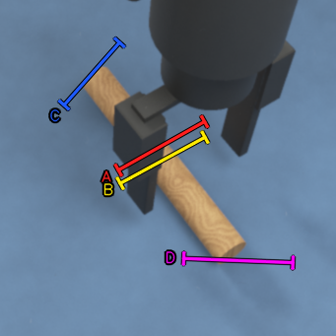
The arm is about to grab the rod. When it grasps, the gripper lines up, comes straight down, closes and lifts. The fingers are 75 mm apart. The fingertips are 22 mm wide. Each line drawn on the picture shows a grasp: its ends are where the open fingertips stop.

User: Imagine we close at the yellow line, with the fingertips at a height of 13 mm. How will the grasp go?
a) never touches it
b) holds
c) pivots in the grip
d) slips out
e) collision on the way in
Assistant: b
